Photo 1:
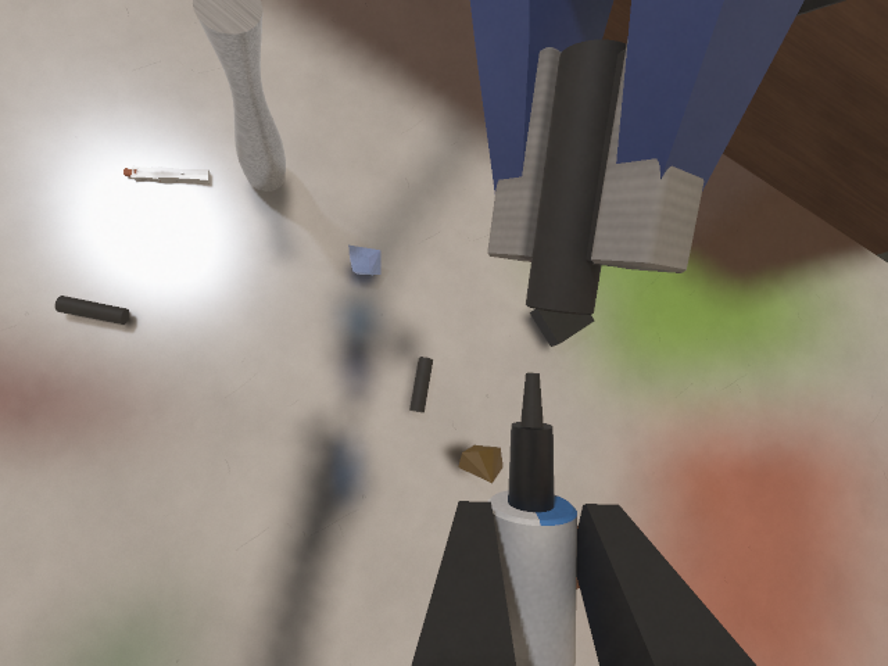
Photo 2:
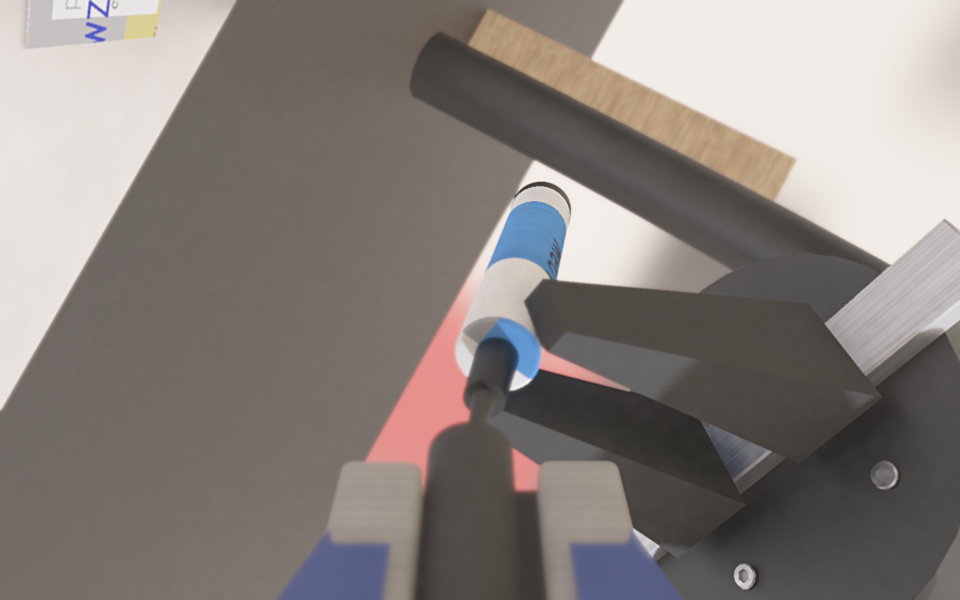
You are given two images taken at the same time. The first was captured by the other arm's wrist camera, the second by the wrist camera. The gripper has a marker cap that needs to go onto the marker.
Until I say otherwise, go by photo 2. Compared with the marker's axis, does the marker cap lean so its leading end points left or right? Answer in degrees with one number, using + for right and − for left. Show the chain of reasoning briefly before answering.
Leading end at [470, 454]
20 mm back along its center line: [468, 584]
If it were straight, that would be at [432, 581]
The difference has a component of 34.9 px right
At about 10.2 px/mm, that's 34.9 / 10.2 = 3.4 mm
Its rear end leans asin(3.4 / 20) = 10° that way, so its leading end points left
Answer: -10
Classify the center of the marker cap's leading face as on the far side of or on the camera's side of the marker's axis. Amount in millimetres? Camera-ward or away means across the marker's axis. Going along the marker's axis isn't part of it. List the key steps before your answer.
Photo 2: leading end at [470, 454], marker at [473, 432]
Photo 1: leading end at [558, 310], marker at [532, 373]
Let g be the gap along the axis, d the offset away from photo 2's camera, and s the offset to the right in photo 2
s ≈ 0.4 mm
In photo 2 it looks 2.6 mm out along the axis: 0.61 g + 0.79 d = 2.6
In photo 1 it looks 10.1 mm out along the axis: 1.0 g - 0.05 d - 0.07 s = 10.1
Solving: g = 9.9 mm, d = -4.4 mm
Answer: camera's side, 4.4 mm
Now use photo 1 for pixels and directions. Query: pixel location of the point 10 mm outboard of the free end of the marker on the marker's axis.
[533, 309]
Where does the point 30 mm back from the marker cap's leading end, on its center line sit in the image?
[588, 109]
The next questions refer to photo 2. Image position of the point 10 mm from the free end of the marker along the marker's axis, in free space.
[459, 481]
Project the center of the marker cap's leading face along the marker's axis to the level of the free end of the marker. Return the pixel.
[484, 408]
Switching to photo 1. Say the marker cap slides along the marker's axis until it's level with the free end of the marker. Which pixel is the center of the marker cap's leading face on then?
[557, 373]
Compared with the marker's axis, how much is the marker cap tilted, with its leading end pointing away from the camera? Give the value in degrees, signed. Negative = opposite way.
7
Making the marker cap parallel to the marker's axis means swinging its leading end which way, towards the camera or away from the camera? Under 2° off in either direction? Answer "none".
towards
